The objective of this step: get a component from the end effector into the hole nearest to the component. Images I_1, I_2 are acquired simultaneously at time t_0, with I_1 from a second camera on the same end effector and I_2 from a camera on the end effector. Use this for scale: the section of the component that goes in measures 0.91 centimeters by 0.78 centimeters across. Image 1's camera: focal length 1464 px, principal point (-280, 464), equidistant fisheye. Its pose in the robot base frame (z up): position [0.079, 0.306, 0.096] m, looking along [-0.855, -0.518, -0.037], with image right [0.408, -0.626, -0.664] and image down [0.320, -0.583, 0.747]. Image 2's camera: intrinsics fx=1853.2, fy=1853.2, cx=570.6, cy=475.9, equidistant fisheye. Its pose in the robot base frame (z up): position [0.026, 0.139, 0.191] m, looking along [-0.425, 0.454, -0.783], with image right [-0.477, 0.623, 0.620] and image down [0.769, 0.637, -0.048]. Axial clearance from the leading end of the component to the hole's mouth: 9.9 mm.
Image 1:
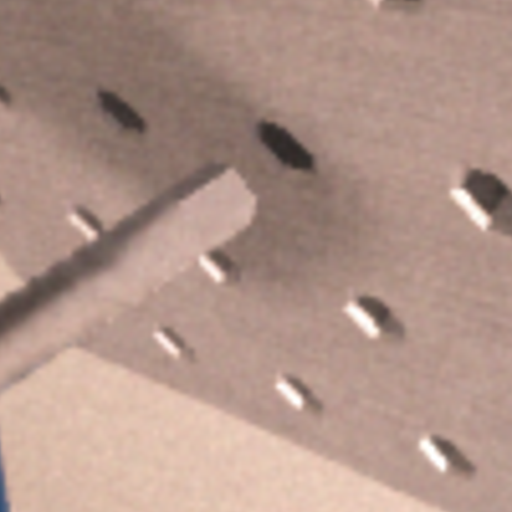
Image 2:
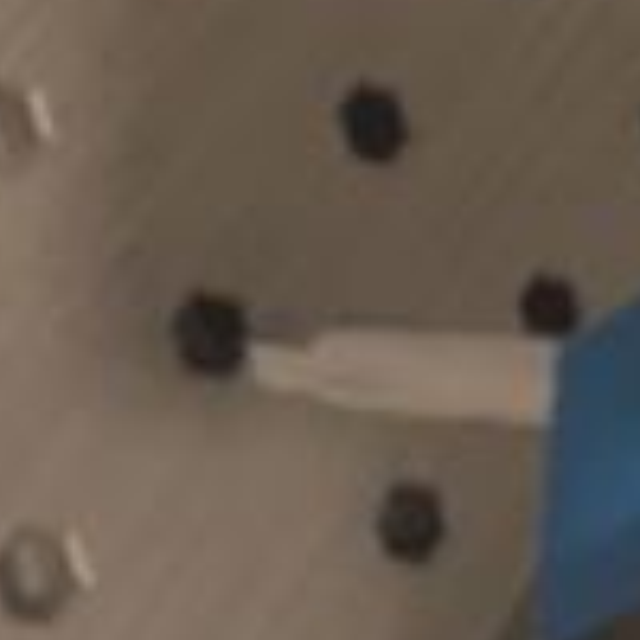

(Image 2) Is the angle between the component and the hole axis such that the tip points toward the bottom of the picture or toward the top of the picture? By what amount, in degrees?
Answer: 13° up
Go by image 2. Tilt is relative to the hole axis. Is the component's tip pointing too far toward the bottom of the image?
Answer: No
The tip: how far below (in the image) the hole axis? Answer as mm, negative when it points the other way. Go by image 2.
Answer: +3
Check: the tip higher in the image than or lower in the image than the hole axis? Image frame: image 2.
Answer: lower
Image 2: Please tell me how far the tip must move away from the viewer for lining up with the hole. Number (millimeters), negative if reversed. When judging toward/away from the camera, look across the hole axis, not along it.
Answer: -1
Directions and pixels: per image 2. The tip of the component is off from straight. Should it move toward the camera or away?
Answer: away
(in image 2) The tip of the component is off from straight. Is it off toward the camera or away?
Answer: toward
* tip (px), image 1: (233, 190)
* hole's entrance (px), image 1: (282, 150)
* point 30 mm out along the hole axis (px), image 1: (141, 323)
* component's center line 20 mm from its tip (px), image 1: (115, 269)
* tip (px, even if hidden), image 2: (275, 350)
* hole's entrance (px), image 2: (217, 333)
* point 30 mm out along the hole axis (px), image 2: (363, 298)
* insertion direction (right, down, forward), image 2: [-0.62, 0.05, 0.78]
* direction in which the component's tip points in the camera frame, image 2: [-0.78, -0.14, 0.61]
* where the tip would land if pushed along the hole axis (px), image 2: (231, 359)
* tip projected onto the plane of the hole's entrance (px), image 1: (278, 135)
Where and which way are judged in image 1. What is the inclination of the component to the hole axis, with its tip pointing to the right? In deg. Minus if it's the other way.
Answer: +14
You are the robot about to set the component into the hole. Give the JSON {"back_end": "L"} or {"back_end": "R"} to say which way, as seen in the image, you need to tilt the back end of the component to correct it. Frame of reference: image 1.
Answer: {"back_end": "R"}
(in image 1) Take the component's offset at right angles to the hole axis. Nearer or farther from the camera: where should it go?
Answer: farther
